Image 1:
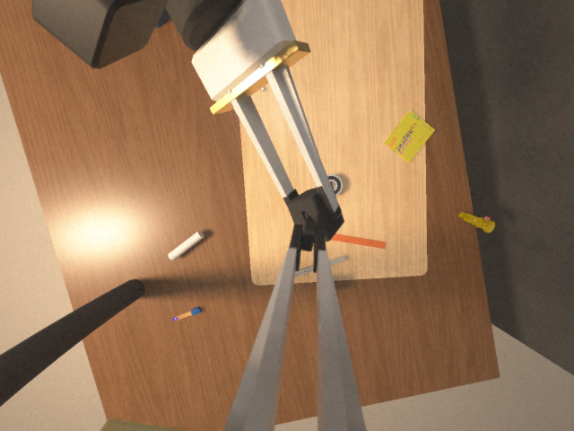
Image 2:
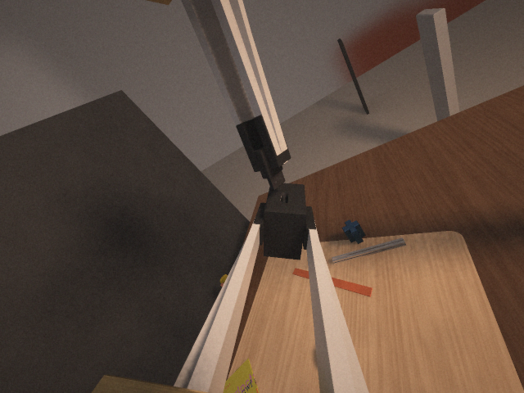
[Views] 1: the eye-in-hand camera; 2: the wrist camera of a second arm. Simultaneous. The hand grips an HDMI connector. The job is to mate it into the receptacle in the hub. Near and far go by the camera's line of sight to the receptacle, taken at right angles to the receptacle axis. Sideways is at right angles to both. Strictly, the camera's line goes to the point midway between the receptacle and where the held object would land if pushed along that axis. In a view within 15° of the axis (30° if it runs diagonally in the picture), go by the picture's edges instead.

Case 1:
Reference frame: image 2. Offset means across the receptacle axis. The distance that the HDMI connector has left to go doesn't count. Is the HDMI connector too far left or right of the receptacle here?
left
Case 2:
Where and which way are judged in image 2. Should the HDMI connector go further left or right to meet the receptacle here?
right
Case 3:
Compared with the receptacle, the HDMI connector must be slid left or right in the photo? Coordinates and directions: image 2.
Right
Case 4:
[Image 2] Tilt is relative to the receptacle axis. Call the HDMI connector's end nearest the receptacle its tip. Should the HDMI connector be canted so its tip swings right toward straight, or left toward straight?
Left
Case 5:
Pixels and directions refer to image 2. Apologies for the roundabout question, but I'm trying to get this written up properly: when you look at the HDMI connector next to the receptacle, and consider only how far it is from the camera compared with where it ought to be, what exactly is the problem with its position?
It's too far from the camera
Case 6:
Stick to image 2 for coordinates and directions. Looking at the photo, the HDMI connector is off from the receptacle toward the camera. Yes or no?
No
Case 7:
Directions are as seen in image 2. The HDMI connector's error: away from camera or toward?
Away from the camera.
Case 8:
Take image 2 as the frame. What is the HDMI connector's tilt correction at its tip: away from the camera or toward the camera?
The tip needs 8° away from the camera.
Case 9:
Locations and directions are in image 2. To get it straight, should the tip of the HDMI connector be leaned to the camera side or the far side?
Lean it 8° to the far side.
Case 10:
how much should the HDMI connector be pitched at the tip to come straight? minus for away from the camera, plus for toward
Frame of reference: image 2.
-8°
